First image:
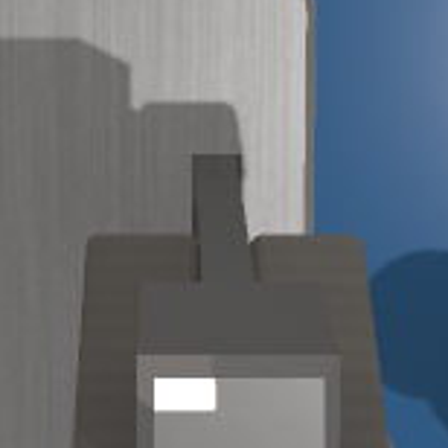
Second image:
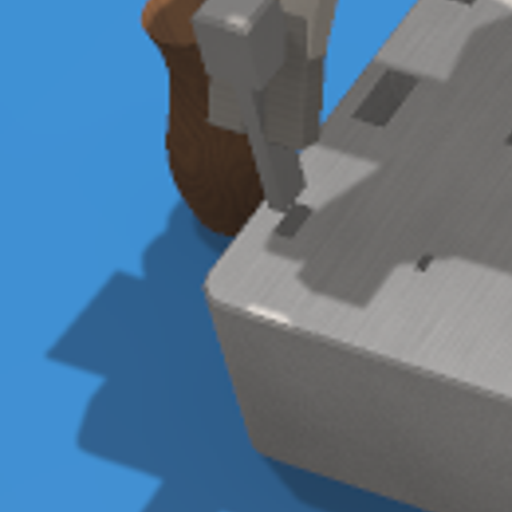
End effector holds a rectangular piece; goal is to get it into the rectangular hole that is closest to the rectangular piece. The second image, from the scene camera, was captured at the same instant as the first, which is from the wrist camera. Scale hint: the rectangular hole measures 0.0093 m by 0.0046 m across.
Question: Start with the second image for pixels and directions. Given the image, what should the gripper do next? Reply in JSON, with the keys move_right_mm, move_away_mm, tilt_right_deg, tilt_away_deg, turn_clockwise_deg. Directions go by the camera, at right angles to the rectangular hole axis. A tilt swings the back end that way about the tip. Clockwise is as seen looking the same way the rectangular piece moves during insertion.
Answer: {"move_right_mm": -0.2, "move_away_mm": -0.2, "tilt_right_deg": 0, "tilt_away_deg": 0, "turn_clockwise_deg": 0}
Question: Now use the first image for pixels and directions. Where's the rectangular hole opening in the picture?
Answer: (217, 203)
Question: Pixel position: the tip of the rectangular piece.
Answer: (218, 224)
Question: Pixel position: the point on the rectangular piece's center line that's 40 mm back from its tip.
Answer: (232, 387)
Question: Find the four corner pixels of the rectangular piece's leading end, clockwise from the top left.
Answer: (197, 178), (239, 178), (239, 270), (197, 270)
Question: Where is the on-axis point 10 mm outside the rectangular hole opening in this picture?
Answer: (218, 232)
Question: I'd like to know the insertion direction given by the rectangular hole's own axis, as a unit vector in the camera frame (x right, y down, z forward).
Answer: [0.01, -0.14, 0.99]
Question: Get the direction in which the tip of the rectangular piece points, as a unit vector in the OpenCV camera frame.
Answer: [0.00, -0.14, 0.99]
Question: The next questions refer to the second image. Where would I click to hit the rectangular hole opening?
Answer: (293, 220)
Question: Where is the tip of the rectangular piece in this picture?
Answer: (288, 197)
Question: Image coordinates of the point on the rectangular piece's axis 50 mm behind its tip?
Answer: (234, 8)
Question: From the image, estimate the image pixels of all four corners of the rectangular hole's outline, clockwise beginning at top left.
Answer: (295, 201), (315, 208), (291, 239), (271, 232)
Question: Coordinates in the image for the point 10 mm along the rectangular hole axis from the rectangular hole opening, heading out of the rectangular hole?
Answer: (283, 185)
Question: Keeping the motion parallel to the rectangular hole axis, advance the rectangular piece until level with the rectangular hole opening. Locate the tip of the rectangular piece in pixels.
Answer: (294, 219)
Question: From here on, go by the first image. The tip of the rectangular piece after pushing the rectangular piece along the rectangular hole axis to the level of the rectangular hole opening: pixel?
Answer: (217, 206)
